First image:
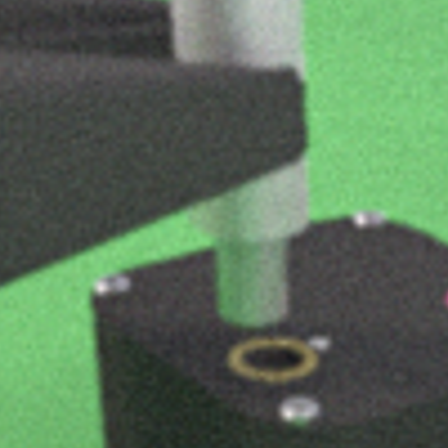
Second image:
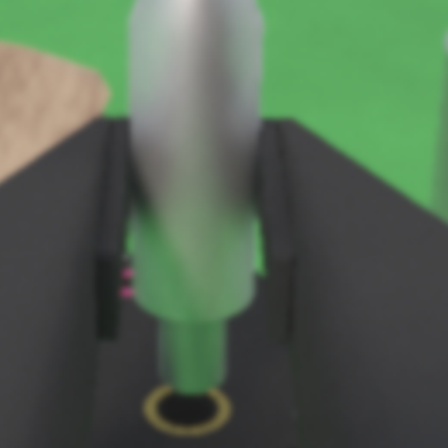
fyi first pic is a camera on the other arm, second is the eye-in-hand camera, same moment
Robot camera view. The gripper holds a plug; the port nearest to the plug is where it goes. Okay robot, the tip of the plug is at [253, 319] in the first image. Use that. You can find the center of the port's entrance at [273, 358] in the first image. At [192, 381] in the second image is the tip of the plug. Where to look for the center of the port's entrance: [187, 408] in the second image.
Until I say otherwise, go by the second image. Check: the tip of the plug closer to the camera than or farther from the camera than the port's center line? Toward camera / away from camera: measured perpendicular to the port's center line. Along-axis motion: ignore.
closer
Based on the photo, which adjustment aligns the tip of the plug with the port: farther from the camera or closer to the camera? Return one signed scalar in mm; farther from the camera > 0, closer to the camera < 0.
3
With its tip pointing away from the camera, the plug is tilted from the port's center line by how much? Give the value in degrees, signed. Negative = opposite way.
0
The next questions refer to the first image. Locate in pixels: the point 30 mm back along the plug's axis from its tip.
[242, 91]
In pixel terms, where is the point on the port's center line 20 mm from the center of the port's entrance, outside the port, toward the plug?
[267, 214]
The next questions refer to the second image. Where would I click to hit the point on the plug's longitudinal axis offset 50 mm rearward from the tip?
[195, 12]
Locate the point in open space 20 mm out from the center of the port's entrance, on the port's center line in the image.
[188, 279]
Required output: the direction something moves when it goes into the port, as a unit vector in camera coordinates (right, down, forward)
[0.00, 0.90, 0.44]
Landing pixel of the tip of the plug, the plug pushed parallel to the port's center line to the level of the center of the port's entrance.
[191, 420]
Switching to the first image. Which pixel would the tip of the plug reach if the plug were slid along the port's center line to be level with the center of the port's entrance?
[255, 363]
